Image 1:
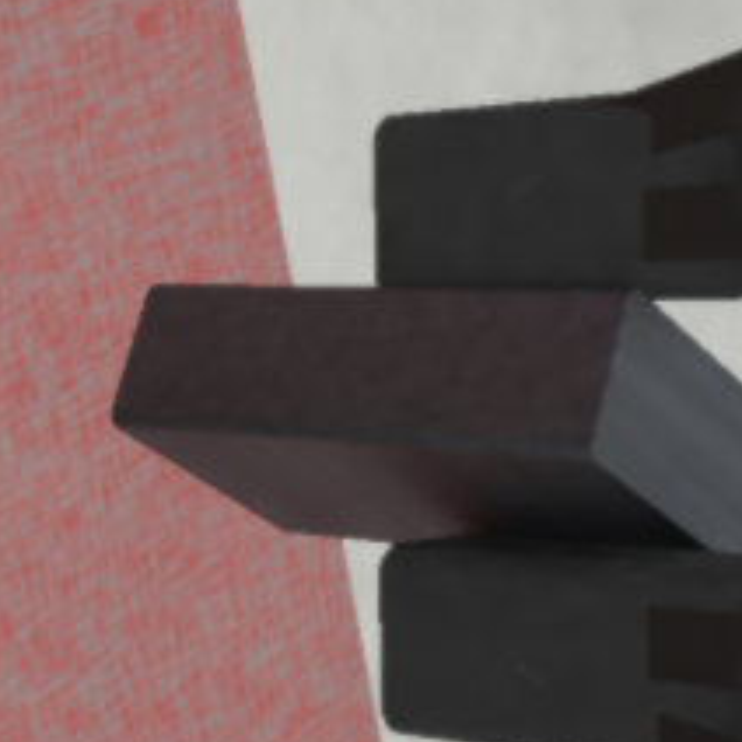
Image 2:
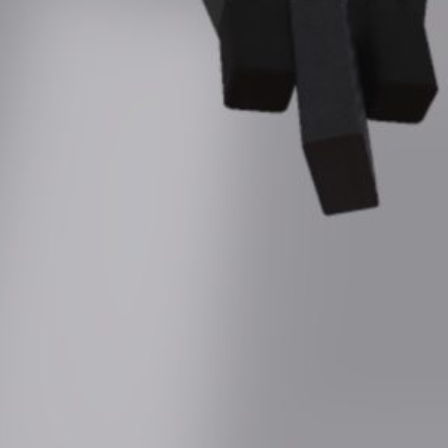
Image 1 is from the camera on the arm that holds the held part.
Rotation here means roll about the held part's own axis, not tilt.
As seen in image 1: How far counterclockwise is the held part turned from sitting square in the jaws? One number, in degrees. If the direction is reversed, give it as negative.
-24
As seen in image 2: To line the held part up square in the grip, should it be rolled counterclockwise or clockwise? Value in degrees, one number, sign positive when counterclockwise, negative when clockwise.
-24
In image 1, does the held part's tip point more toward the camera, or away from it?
away
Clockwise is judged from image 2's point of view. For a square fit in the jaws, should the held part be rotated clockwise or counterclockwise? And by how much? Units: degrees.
24° clockwise
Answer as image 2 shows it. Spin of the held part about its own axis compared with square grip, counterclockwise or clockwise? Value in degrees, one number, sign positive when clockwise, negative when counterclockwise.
-24
